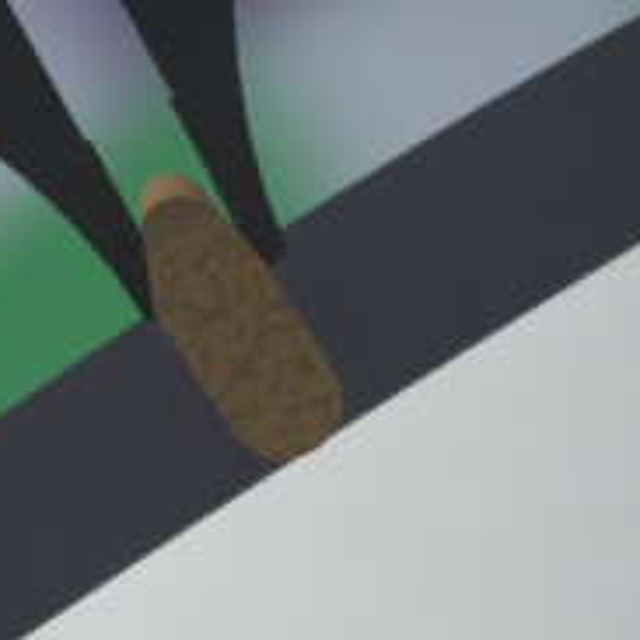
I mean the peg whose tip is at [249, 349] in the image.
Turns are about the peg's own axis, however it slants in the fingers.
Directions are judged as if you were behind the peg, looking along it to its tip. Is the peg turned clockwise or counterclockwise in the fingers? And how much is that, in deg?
Clockwise, 6°
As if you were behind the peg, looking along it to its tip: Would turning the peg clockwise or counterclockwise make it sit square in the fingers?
Counterclockwise
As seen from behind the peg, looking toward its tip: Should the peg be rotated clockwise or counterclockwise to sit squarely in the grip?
Counterclockwise
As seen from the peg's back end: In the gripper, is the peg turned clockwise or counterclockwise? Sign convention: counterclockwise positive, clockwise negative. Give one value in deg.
-6
